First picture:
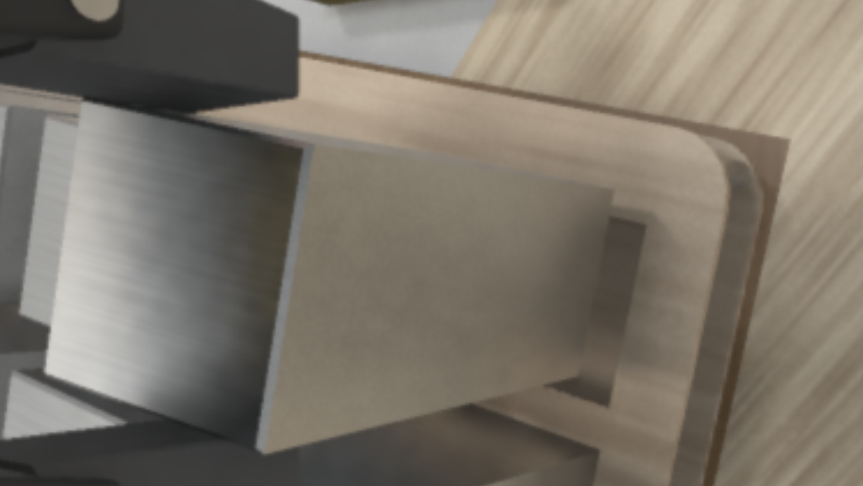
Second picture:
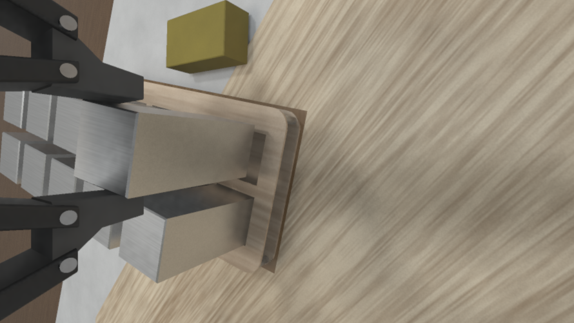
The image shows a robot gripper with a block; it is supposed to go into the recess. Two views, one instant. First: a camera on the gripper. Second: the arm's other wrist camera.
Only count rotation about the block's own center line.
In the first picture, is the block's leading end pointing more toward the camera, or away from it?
Away
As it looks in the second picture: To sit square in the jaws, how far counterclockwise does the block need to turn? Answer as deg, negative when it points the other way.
13
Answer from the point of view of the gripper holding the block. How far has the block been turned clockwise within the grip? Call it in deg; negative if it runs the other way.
13
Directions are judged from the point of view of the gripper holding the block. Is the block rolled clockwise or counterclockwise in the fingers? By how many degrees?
13° clockwise
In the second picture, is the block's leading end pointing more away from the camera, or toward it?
Away
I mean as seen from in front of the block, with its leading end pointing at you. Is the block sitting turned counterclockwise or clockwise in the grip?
Counterclockwise
